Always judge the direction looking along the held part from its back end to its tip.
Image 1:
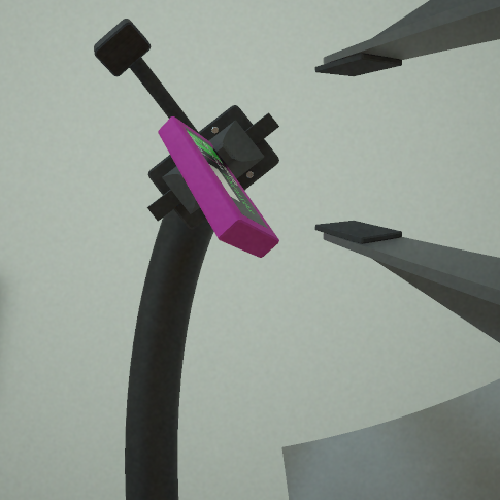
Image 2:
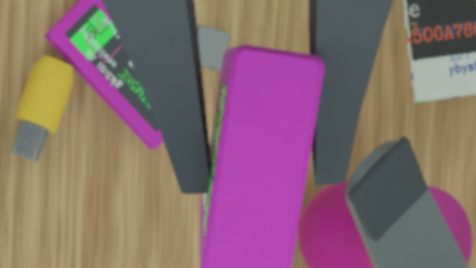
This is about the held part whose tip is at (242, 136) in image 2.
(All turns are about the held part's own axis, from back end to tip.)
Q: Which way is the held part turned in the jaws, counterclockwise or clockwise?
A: Clockwise
